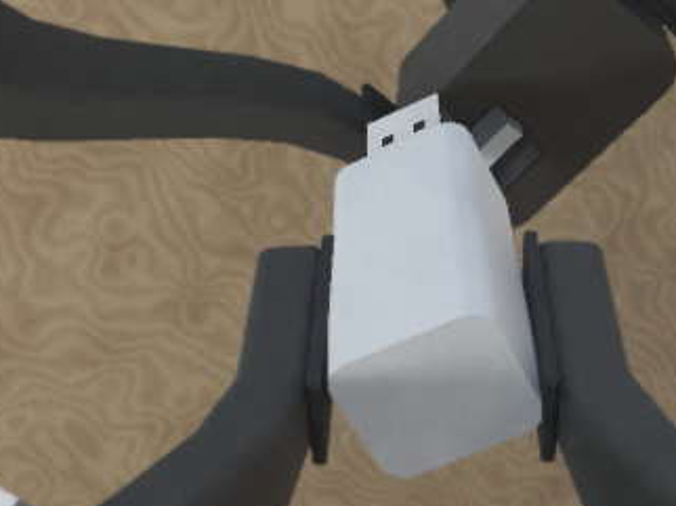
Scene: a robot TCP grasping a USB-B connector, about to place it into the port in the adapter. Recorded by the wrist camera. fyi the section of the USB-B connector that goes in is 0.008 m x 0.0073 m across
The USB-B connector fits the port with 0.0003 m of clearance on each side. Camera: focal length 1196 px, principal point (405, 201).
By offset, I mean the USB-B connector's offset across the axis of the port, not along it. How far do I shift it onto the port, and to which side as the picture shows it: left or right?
8.2 mm to the right

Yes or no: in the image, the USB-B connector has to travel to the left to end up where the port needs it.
No

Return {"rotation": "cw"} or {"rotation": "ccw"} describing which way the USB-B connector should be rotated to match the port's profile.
{"rotation": "ccw"}

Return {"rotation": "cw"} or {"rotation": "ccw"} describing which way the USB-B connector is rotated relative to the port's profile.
{"rotation": "cw"}

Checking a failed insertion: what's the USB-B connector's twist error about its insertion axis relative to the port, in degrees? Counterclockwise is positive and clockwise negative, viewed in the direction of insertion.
-24°

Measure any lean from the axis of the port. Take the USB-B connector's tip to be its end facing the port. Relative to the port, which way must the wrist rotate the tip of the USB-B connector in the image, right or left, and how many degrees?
Right, 2 degrees

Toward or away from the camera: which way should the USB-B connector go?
Away from the camera

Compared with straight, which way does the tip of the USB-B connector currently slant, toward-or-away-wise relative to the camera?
Away from the camera

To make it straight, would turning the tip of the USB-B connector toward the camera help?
Yes

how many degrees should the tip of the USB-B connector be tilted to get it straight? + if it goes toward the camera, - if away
+2°
